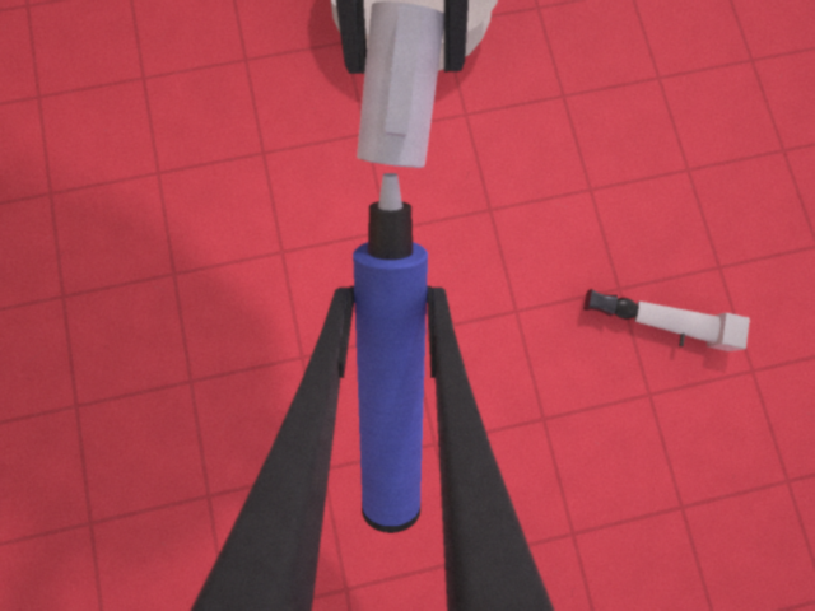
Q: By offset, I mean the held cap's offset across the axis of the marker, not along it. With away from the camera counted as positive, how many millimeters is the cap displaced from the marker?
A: 1.8 mm
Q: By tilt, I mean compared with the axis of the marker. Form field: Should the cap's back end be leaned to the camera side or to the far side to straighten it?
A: The back end should be leaned 9° to the camera side.
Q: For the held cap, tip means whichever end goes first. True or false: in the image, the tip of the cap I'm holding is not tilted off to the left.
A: False
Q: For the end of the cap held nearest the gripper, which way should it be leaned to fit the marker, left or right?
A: left
